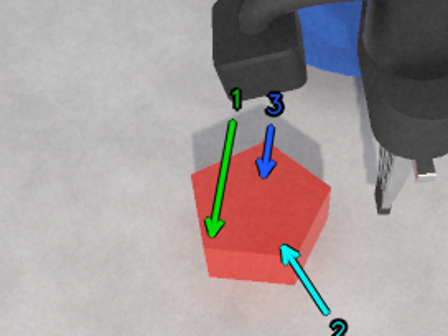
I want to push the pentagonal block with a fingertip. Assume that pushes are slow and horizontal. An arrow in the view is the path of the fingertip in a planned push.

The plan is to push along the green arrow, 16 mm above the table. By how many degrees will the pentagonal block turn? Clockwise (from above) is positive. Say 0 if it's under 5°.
-42
